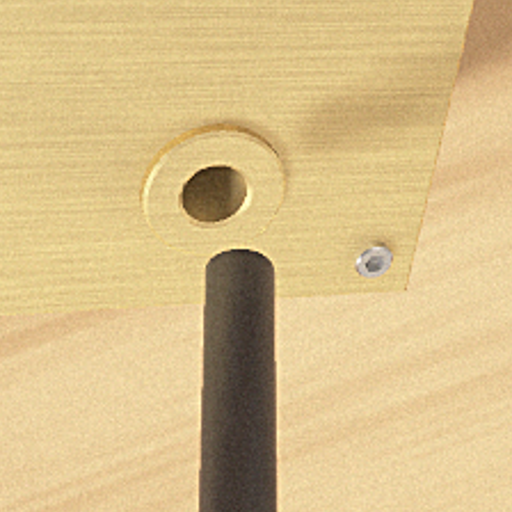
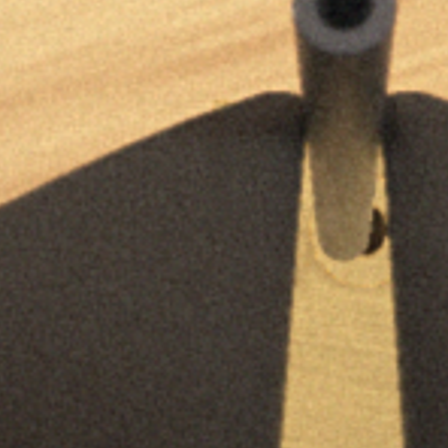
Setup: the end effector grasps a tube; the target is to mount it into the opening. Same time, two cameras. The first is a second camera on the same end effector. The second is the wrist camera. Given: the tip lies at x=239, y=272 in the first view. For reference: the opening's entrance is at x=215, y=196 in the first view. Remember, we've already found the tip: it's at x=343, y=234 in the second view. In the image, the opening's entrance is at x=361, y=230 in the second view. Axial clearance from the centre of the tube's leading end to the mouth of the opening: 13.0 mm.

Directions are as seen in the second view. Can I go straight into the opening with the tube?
Not yet. Swing the tube's tail end 14° left and 12° down in the image, pivoting on its tip. Shift the tube 0.6 mm left. Then guide it straight in.
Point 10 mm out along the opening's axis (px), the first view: x=238, y=252
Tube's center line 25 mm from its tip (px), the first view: x=238, y=490
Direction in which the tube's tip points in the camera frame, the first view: [0.01, -0.80, 0.60]
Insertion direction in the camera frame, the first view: [-0.24, -0.64, 0.73]
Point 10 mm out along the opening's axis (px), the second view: x=344, y=234
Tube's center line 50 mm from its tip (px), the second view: x=343, y=147
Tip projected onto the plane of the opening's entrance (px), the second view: x=366, y=228
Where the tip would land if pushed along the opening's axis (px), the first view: x=209, y=199
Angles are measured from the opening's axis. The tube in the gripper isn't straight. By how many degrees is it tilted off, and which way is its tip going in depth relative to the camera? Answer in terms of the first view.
7°, tip toward the camera
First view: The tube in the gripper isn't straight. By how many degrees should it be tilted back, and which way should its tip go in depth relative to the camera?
7°, tip away from the camera
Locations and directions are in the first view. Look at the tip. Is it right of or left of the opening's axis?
Left
